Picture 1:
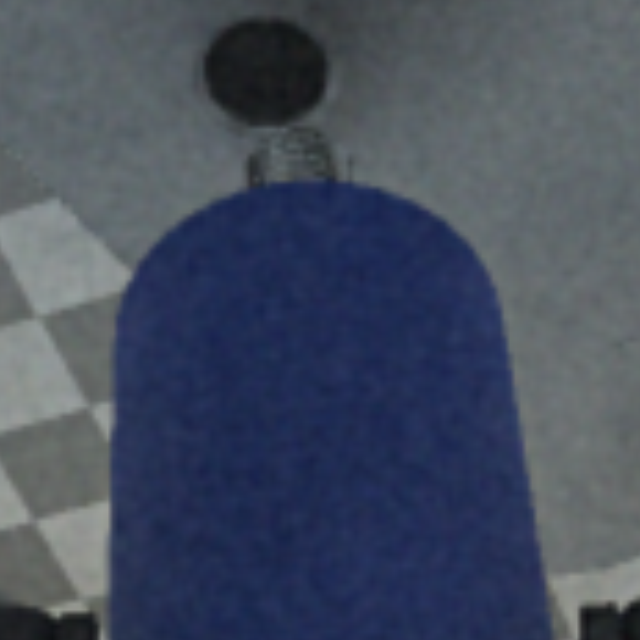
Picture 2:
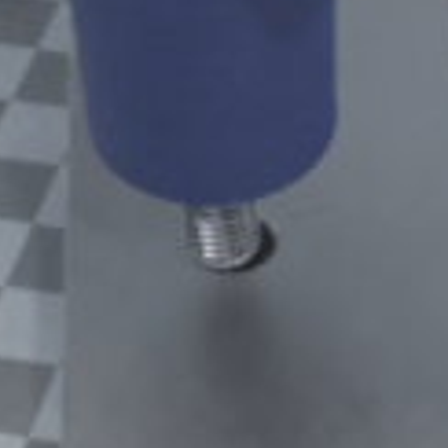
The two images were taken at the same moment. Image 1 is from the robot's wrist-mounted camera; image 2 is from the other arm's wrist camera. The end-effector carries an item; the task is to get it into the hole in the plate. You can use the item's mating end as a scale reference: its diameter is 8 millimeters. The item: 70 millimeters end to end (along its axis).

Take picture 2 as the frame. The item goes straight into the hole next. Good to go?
No. Swing the item's rear end 3.2° left and 2.5° away from the camera, pivoting on its tip. Shift the item 1.2 mm right and 5.0 mm away from the camera. Then guide it straight in.
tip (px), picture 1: [298, 171]
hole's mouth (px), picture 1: [265, 79]
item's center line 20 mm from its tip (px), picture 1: [309, 338]
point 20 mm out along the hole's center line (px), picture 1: [250, 234]
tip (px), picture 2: [223, 241]
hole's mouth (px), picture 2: [234, 238]
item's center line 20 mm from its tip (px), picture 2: [214, 116]
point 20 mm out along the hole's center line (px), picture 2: [214, 114]
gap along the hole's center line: 5.4 mm
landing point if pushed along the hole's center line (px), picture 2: [228, 272]
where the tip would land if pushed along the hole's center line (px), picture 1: [300, 132]
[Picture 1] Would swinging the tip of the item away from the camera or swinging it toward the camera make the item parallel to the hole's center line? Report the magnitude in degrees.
0.7° toward
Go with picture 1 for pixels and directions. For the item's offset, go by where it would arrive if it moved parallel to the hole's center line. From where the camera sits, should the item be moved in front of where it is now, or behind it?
in front
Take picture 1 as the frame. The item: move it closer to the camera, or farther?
Closer
